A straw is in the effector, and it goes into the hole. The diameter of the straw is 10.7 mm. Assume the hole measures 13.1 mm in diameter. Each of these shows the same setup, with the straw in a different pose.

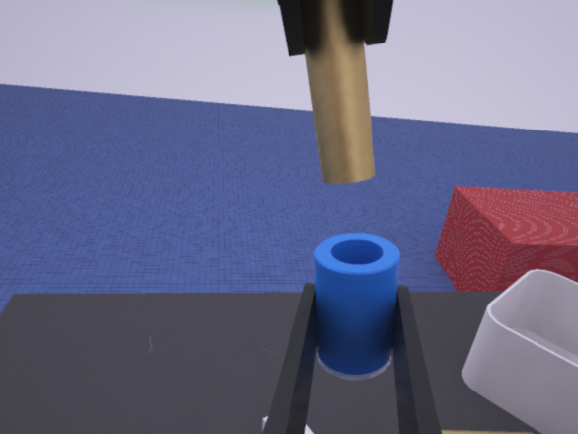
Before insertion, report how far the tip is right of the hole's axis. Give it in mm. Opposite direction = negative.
-2.2
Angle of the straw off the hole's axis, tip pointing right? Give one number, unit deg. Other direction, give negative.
8
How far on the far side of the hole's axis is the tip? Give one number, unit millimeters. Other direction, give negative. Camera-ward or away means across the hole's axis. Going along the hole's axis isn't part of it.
-11.4
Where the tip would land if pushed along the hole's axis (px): (347, 275)
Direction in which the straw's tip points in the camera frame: [0.13, 0.90, 0.42]

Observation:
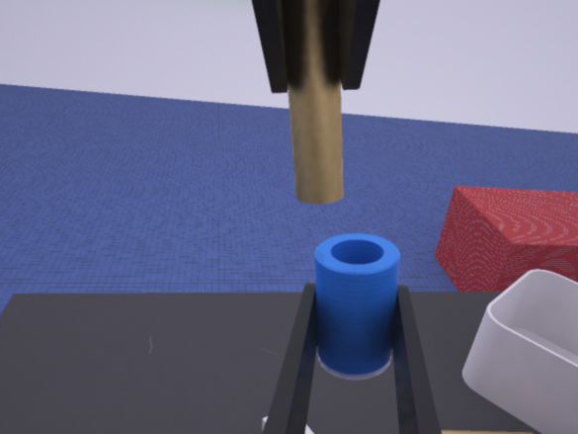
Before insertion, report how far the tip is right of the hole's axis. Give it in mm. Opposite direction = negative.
-8.9
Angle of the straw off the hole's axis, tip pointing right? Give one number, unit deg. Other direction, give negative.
2
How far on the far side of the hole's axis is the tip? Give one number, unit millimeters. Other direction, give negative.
-2.2
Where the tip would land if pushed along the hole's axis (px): (320, 255)
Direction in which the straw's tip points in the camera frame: [0.03, 0.86, 0.50]

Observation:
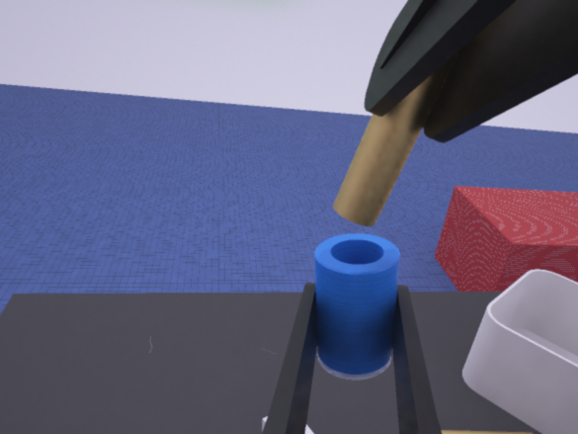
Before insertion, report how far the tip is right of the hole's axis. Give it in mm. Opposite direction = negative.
-0.9
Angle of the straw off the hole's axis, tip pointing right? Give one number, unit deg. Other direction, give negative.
-22
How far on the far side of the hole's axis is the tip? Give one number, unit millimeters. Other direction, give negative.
-1.9
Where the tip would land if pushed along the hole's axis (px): (353, 255)
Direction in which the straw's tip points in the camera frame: [-0.38, 0.79, 0.48]

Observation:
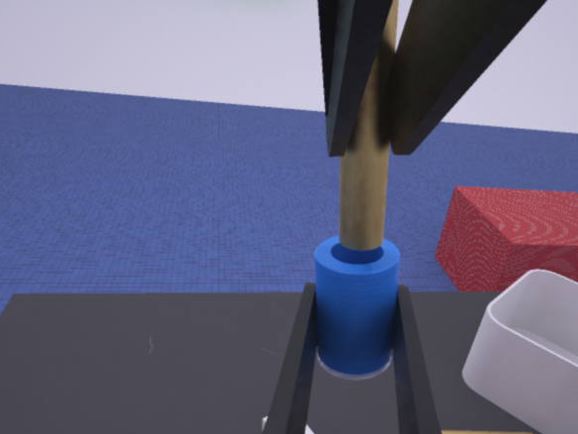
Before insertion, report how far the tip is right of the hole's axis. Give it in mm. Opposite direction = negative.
0.8
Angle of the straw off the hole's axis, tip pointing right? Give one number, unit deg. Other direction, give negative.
0
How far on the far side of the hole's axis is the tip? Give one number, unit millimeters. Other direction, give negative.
0.1
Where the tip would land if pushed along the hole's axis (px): (360, 251)
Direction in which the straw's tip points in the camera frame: [0.00, 0.84, 0.55]

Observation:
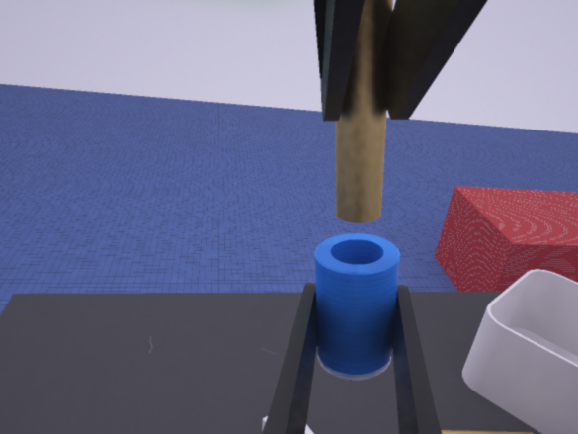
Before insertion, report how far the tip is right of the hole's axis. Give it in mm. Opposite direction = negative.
0.0
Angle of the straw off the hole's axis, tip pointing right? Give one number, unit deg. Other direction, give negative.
0
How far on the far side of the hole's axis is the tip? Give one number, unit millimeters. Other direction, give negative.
0.0
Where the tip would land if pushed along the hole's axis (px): (357, 251)
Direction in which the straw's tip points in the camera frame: [0.00, 0.84, 0.55]
